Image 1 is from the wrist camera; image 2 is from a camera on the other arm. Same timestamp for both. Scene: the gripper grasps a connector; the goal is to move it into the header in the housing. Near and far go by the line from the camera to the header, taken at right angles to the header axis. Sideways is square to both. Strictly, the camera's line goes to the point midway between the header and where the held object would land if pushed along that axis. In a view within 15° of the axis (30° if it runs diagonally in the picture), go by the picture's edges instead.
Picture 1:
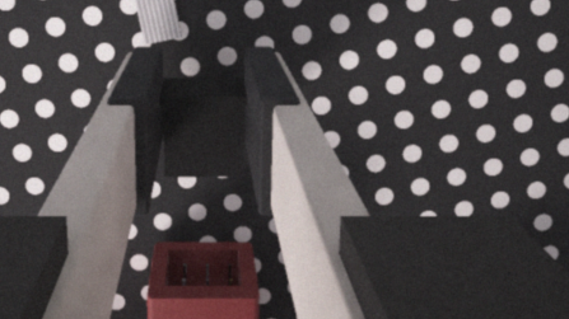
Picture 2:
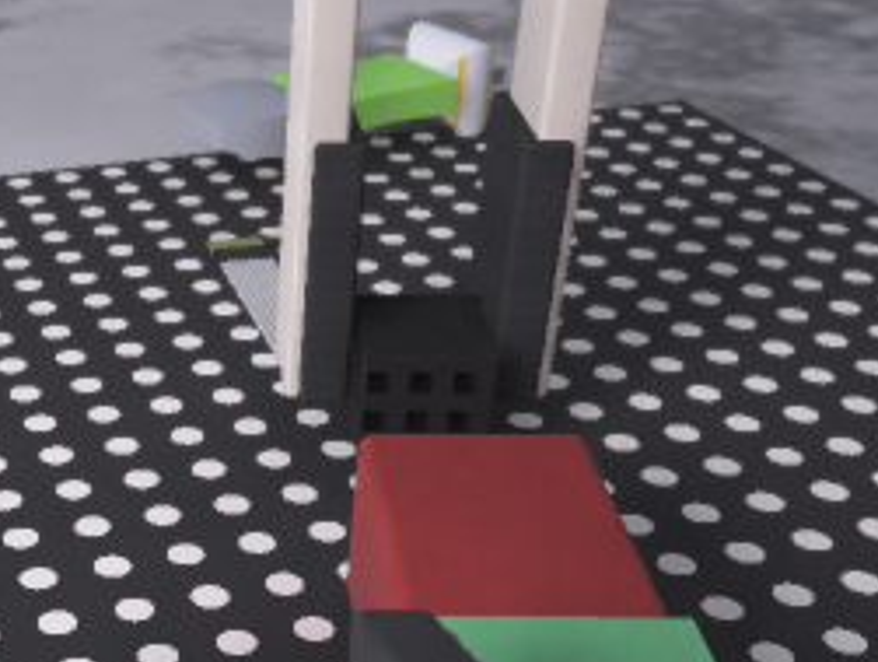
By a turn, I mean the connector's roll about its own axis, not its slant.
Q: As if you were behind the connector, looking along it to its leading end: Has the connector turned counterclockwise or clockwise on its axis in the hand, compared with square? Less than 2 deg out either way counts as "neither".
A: neither
